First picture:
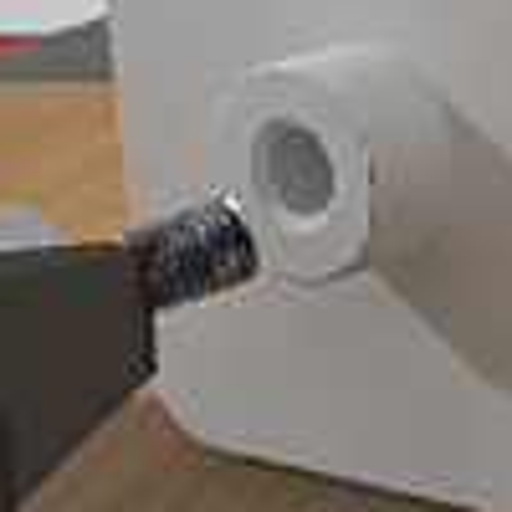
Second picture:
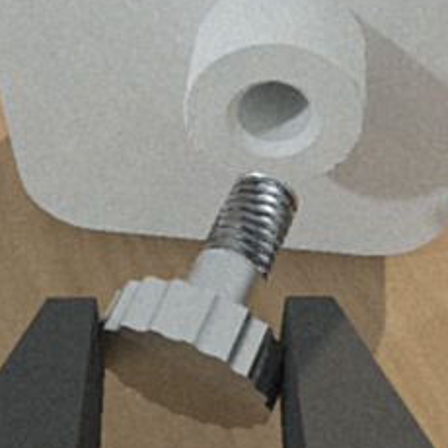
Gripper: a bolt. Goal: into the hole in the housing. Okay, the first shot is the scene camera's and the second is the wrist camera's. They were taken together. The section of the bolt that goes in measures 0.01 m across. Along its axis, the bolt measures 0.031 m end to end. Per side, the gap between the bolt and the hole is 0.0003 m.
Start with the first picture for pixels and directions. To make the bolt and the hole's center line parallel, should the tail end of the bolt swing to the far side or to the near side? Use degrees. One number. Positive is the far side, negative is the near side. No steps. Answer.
-17
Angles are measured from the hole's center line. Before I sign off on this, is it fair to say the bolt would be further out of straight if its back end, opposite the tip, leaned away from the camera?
Yes
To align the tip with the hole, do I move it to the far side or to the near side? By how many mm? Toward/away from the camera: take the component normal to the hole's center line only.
near side, 1.4 mm
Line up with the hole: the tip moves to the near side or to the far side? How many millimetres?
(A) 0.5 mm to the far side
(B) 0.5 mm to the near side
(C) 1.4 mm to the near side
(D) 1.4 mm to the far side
C
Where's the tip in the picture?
(238, 239)
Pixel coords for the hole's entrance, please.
(291, 175)
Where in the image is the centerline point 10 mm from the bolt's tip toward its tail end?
(159, 266)
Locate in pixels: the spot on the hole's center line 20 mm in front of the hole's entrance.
(160, 214)
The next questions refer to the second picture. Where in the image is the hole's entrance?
(273, 120)
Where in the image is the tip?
(266, 194)
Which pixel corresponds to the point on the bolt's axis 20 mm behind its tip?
(213, 310)
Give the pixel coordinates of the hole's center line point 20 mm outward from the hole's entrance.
(262, 226)
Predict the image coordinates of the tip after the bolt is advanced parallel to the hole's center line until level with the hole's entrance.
(271, 148)
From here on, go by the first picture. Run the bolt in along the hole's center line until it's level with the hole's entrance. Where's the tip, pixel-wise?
(296, 220)
